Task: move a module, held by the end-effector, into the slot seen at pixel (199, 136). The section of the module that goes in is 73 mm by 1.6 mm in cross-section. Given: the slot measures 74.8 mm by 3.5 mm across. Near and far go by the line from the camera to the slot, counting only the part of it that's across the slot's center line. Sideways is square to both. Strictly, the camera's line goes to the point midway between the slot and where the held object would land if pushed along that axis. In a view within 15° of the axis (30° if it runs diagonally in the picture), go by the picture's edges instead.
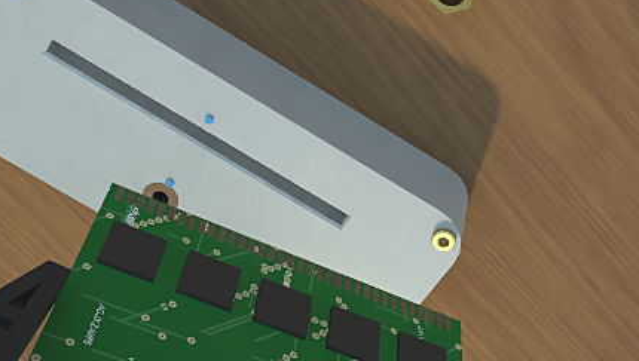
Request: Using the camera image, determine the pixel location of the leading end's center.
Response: [293, 257]
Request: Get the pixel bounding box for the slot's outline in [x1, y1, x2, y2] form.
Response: [44, 40, 347, 226]
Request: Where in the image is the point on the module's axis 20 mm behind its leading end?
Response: [278, 335]
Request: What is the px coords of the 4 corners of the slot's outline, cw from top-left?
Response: [50, 40], [347, 216], [340, 226], [44, 52]
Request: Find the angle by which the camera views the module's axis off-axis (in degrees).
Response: 42°
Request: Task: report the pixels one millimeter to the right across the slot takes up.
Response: 4.6
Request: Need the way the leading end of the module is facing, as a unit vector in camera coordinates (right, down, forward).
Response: [-0.02, -0.46, 0.89]
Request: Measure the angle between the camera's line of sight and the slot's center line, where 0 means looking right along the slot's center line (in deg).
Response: 36°
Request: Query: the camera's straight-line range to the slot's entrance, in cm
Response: 22.1 cm
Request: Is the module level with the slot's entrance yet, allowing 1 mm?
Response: no
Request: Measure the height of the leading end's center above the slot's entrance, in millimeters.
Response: 29.8 mm
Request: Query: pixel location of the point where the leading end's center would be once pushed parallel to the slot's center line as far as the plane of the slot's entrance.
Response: [327, 173]
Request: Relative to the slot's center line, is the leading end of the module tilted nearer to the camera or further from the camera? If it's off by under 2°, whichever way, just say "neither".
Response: neither
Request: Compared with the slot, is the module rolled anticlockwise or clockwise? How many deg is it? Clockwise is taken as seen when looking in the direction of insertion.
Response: anticlockwise, 4°
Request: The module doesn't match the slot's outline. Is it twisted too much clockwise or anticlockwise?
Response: anticlockwise
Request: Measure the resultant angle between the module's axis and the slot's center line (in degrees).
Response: 8°
